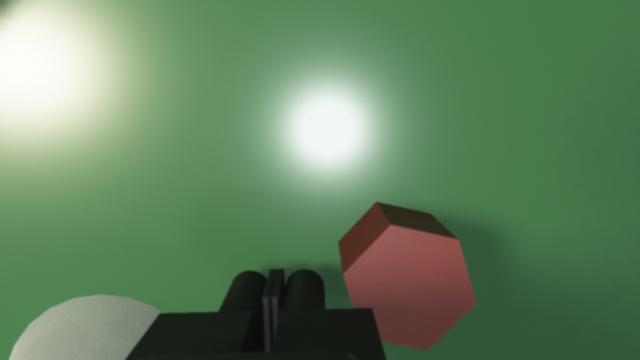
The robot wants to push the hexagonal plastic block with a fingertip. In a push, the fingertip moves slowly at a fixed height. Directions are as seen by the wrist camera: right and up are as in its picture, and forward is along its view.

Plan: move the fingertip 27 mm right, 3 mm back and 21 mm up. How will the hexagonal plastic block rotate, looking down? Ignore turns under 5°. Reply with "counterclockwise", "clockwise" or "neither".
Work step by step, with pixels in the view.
The push goes from (278, 303) to (367, 237).
In the view, it goes mostly right.
The center of mass is at (400, 269). Projected to the push's height, it's at (396, 261).
The push's line passes above the center of mass.
Pushing right, above the center of mass, turns it clockwise.
Answer: clockwise
